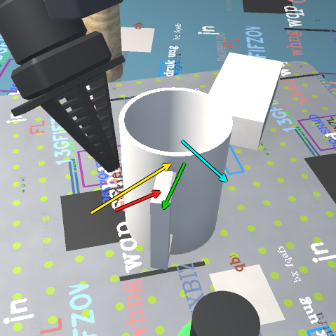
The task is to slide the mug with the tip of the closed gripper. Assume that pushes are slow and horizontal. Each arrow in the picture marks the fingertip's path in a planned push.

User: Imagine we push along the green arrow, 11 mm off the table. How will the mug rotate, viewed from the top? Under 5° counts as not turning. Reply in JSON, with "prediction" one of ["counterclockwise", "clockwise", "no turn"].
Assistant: {"prediction": "counterclockwise"}
